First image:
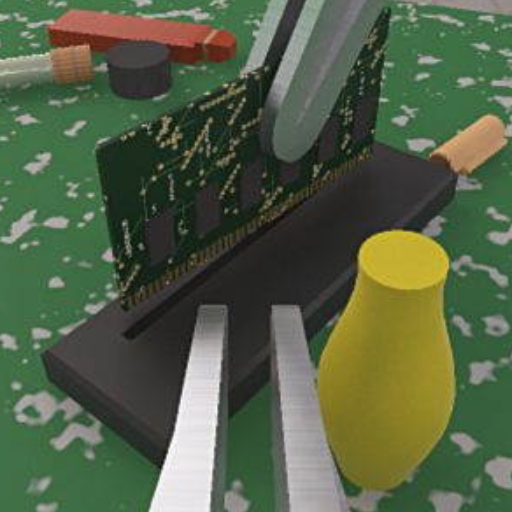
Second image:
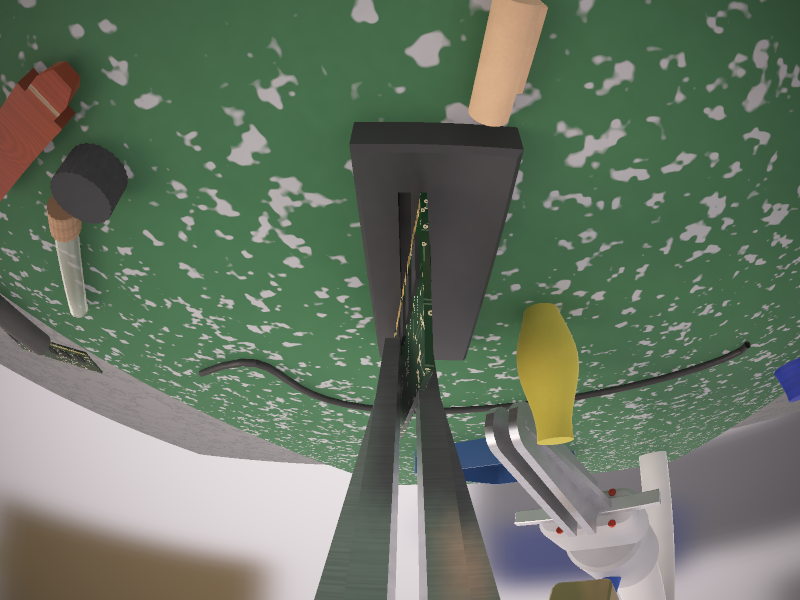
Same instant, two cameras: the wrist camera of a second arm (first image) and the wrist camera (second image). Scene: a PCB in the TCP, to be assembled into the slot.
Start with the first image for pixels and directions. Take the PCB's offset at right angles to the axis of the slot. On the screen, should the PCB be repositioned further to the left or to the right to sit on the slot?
It should be repositioned further to the left.

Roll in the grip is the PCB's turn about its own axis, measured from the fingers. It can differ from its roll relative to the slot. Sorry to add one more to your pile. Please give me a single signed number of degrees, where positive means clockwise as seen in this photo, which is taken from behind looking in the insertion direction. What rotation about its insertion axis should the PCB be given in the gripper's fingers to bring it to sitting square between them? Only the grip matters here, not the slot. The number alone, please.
-6

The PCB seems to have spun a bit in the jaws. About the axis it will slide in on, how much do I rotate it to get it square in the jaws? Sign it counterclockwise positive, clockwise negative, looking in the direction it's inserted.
6°

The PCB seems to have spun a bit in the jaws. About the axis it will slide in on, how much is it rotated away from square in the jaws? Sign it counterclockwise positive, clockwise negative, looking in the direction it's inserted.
-6°

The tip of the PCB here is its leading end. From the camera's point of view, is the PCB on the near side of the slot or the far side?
The far side.

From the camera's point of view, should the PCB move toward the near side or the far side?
Toward the near side.

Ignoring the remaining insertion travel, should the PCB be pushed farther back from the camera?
No.

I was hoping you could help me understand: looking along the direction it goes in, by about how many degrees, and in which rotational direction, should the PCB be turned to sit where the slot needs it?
6° counterclockwise
